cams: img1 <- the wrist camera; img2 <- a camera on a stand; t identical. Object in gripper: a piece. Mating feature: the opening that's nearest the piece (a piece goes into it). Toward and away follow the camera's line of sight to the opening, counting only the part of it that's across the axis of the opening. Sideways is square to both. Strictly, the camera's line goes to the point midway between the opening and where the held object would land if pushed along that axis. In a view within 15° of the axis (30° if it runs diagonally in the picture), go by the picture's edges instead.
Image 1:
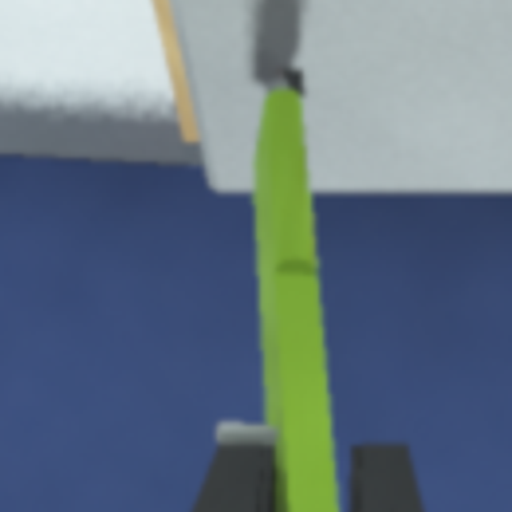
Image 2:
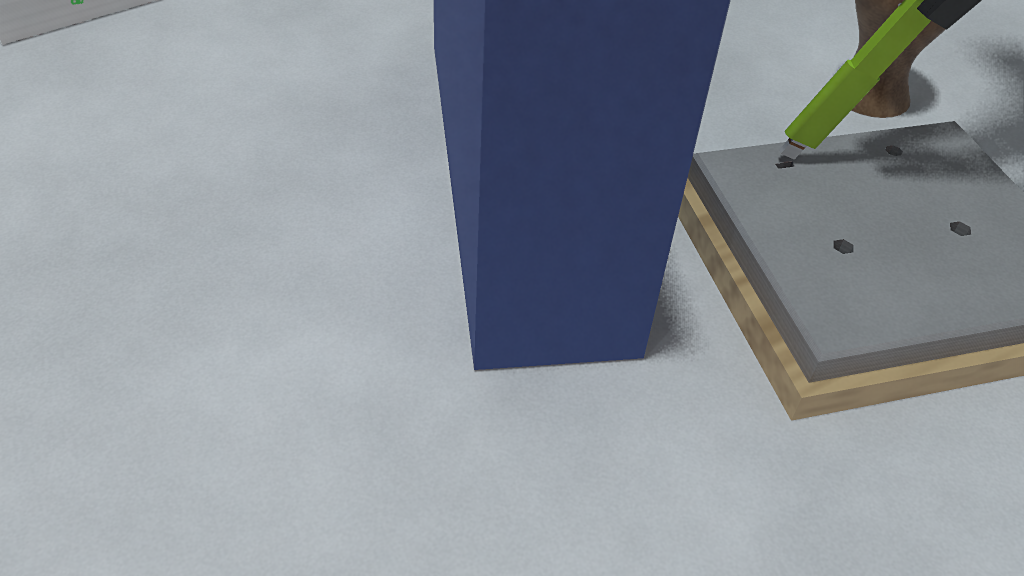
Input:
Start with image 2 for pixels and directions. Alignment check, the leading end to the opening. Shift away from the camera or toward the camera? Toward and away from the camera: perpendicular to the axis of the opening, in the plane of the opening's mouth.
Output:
toward
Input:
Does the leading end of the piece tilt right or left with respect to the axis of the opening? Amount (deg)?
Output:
left, 22°
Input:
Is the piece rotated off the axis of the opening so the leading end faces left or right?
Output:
left
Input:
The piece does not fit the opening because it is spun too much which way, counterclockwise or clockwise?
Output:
clockwise
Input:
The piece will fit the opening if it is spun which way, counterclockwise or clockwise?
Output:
counterclockwise
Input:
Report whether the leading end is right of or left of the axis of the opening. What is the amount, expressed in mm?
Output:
0 mm
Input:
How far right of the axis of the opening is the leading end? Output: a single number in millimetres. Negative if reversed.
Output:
0
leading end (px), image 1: [274, 99]
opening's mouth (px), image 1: [292, 83]
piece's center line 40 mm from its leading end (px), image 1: [298, 435]
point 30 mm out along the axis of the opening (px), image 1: [282, 408]
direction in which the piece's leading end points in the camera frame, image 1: [-0.10, -0.69, 0.72]
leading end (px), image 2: [786, 154]
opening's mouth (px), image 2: [785, 164]
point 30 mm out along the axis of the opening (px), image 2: [821, 56]
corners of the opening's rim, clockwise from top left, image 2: [775, 163], [791, 161], [795, 166], [778, 168]
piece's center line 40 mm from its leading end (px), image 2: [908, 20]
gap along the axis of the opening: 2 mm
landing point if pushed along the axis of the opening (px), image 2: [784, 160]
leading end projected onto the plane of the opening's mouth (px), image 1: [275, 80]
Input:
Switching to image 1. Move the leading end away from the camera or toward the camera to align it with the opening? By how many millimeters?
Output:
0 mm
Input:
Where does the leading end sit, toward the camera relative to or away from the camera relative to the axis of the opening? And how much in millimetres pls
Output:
0 mm
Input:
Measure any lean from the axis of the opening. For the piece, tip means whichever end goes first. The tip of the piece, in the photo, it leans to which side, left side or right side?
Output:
left
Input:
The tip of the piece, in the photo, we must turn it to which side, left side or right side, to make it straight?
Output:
right
